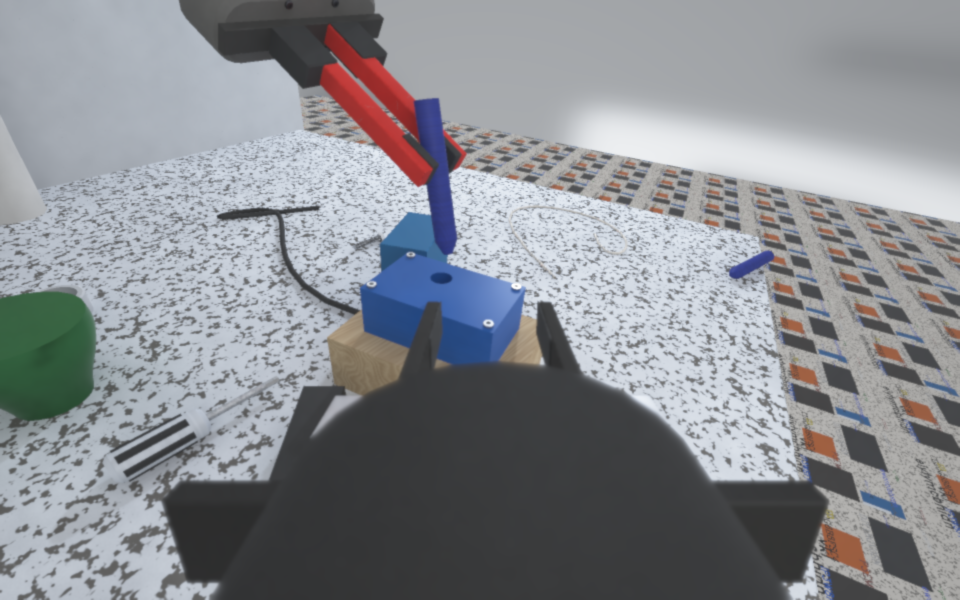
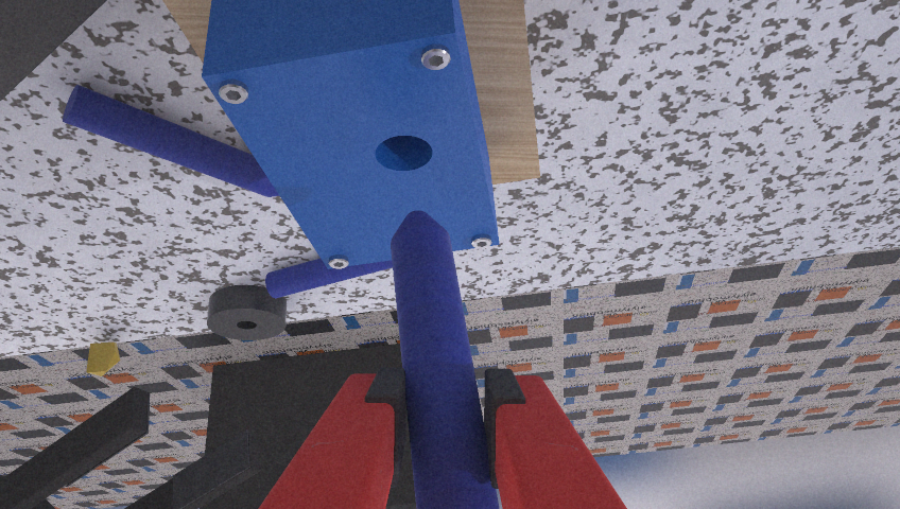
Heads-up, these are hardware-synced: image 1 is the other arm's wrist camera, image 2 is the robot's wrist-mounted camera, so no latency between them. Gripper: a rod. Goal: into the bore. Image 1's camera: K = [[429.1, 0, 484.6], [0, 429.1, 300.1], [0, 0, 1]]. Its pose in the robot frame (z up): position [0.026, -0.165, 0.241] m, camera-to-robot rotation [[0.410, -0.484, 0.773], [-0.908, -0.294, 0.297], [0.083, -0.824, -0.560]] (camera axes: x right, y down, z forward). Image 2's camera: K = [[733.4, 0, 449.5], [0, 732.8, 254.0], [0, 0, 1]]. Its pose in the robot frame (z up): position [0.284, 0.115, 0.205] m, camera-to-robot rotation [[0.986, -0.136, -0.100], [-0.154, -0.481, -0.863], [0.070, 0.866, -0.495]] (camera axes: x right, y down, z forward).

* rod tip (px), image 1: [448, 253]
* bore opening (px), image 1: [441, 277]
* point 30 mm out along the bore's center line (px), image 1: [442, 239]
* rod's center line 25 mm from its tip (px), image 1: [442, 217]
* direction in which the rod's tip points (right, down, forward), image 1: [0.10, 0.91, 0.39]
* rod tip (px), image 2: [417, 219]
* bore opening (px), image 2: [403, 153]
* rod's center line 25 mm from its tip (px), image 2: [427, 289]
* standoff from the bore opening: 19 mm
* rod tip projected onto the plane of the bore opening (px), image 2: [413, 160]
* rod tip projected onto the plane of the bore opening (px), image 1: [447, 278]
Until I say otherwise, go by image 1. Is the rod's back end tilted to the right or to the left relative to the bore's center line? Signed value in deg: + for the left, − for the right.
10
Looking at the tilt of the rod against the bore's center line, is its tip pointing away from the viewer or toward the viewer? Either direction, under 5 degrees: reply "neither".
toward
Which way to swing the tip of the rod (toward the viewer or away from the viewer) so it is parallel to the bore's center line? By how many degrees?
away, 12 degrees
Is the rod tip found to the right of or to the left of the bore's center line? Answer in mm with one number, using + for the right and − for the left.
4
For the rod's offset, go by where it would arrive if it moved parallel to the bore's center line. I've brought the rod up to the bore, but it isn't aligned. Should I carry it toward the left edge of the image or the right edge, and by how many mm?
The left edge, 4 mm
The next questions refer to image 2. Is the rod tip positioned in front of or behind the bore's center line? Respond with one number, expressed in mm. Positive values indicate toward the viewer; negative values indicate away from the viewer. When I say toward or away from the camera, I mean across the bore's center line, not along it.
-3
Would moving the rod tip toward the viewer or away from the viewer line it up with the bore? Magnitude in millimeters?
toward, 3 mm
